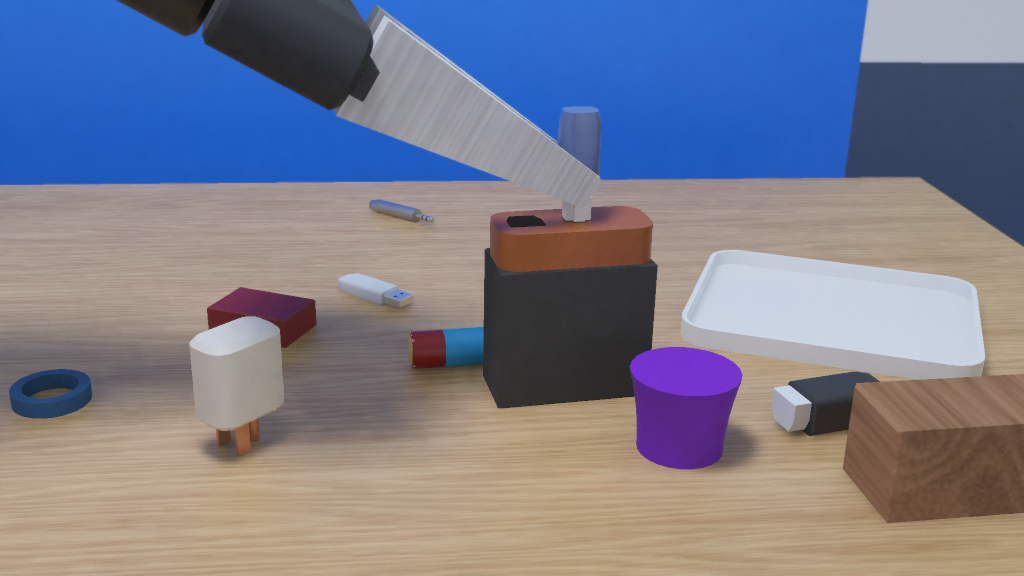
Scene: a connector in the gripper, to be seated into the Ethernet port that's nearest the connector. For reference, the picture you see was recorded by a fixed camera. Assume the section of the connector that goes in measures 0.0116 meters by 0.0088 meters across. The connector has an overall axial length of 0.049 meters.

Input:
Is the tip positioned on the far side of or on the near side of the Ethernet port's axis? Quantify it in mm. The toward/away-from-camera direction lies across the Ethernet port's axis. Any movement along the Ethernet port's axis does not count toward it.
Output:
0 mm

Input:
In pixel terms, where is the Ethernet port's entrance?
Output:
(576, 218)

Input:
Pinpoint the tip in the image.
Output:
(576, 218)

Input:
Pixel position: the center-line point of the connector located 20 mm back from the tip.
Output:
(577, 175)

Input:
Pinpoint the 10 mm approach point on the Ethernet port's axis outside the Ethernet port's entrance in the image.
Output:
(577, 197)

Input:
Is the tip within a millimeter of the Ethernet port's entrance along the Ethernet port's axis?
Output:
Yes

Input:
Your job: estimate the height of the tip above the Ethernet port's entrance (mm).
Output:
0

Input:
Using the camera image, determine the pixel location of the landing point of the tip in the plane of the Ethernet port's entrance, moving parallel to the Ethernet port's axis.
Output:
(576, 218)
